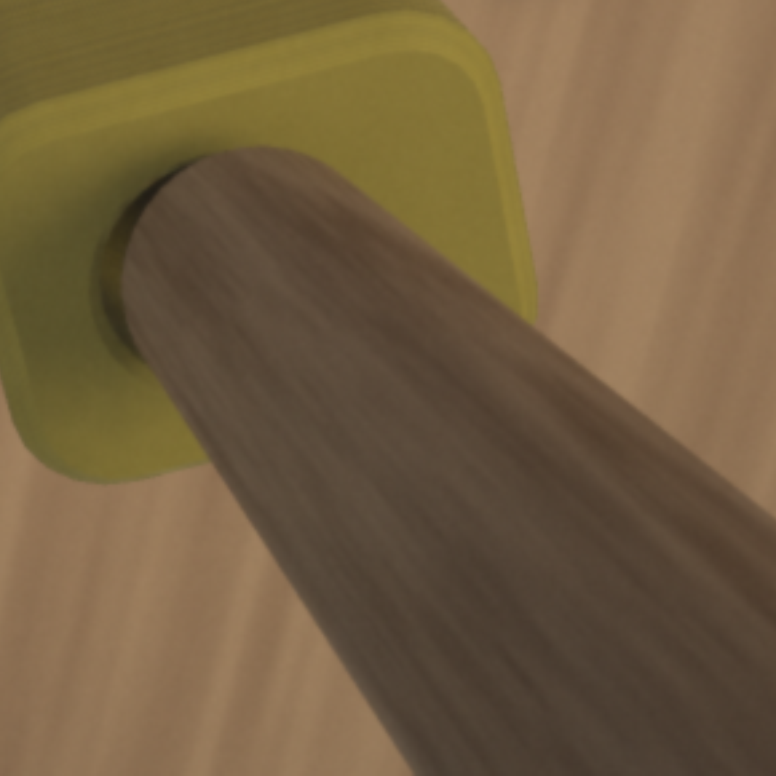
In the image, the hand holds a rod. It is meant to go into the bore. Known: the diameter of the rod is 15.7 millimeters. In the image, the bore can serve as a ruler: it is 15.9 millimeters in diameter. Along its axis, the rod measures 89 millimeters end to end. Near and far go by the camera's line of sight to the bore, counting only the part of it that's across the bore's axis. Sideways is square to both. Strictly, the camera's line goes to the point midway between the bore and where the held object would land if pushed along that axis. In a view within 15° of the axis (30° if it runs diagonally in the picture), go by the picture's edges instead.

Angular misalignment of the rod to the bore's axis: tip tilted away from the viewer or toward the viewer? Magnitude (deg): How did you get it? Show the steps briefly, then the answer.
Tip at [256, 280]
30 mm back along its center line: [482, 529]
If it were straight, that would be at [447, 674]
The difference has a component of 105.6 px toward the viewer
At about 19.79 px/mm, that's 105.6 / 19.79 = 5.3 mm
Its back end leans asin(5.3 / 30) = 10° that way, so its tip points away from the viewer
Final answer: 10 degrees away
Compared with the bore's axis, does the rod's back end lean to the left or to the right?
Right
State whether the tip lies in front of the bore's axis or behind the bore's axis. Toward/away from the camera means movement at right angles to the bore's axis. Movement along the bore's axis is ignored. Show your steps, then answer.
Tip at [256, 280], bore at [231, 279]
Gap along the axis ≈ 5.5 mm
Pushed straight in, it lands at [231, 230]
Its miss has a component of 44.6 px toward the viewer
Scale that way ≈ 14.44 px/mm
Offset = 44.6 / 14.44 = 3.1 mm
Final answer: In front
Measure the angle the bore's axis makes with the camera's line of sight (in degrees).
35
